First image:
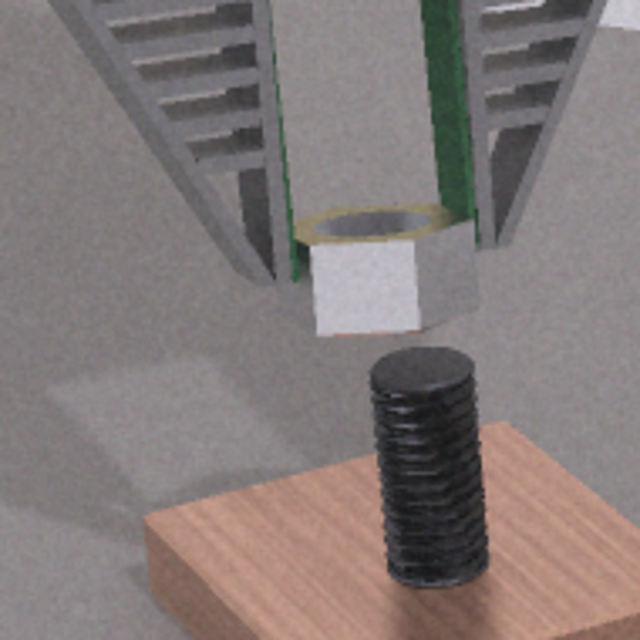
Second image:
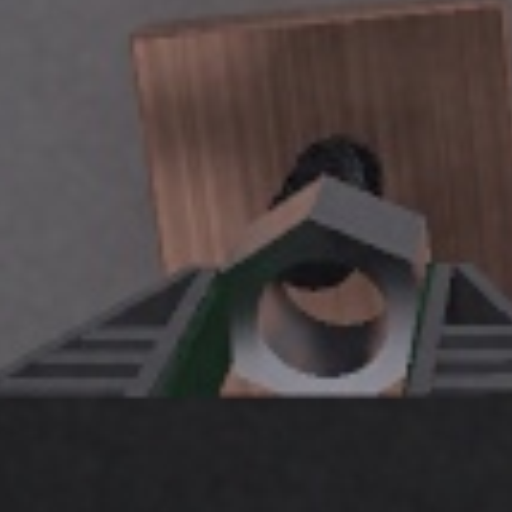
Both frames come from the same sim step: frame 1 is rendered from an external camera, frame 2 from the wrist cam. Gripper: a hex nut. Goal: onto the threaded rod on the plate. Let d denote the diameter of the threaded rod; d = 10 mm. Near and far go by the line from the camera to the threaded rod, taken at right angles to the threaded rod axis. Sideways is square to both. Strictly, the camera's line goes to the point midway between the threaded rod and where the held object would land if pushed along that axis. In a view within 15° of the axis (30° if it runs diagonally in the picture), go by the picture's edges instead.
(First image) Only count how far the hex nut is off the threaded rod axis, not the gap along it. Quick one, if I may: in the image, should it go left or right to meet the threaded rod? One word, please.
right
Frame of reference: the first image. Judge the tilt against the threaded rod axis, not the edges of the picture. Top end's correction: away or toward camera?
toward
